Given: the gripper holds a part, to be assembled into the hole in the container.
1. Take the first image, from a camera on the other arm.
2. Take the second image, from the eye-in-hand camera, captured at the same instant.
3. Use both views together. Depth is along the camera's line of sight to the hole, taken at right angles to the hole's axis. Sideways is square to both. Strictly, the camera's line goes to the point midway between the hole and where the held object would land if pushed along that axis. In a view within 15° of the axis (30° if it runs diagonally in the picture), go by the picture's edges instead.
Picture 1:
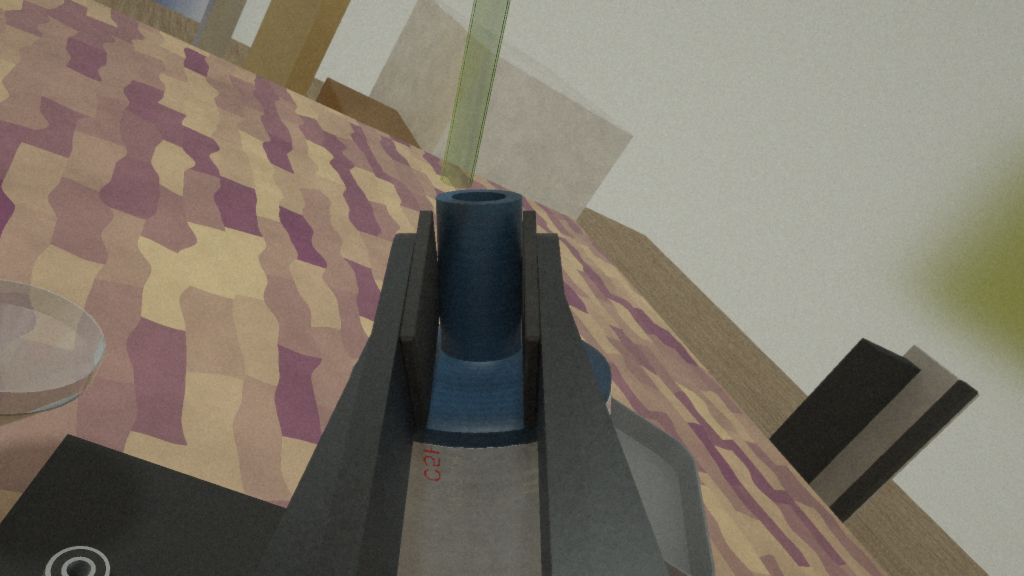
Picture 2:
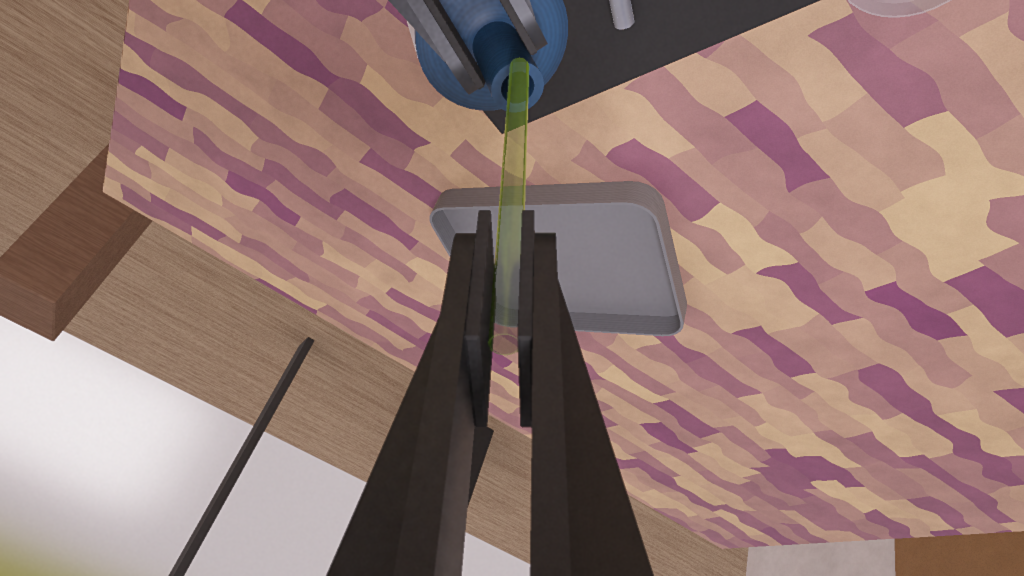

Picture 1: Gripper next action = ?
Tilt the part's tail end 12.4° left and 8.4° away from the camera, pivoting on its leading end. Shift the part 4.2 mm right and 7.4 mm away from the camera. Then slide it straight in.
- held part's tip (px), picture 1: (456, 182)
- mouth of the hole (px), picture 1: (479, 196)
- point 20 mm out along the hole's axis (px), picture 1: (477, 88)
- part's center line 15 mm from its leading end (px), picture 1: (472, 99)
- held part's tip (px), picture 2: (519, 67)
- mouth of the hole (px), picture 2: (517, 87)
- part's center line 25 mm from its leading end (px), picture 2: (517, 108)
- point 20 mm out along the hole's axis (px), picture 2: (533, 119)
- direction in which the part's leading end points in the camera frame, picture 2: [0.03, -0.69, 0.73]
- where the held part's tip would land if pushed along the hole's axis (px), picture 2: (516, 61)
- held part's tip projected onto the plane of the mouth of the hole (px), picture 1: (456, 203)
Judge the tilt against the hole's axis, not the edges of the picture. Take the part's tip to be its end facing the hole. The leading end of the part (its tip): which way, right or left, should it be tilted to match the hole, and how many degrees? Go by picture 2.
Left, 13.3°
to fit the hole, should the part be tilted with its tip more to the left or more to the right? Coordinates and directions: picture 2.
left
